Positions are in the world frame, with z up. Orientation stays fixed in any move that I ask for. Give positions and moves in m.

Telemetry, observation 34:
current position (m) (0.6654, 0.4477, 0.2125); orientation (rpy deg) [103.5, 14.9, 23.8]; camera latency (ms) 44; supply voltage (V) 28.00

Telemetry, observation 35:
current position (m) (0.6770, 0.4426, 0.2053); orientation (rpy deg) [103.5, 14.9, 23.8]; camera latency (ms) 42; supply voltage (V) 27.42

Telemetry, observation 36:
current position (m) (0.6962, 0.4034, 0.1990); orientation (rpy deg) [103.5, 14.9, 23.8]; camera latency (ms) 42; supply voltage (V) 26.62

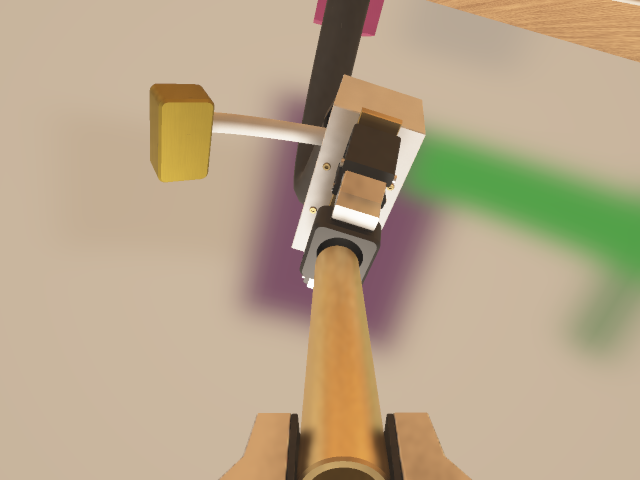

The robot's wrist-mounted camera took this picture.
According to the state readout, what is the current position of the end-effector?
(0.6962, 0.4034, 0.1990)
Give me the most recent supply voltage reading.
26.62 V
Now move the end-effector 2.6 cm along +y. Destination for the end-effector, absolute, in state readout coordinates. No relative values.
(0.6962, 0.4294, 0.1990)
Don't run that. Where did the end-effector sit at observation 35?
(0.6770, 0.4426, 0.2053)
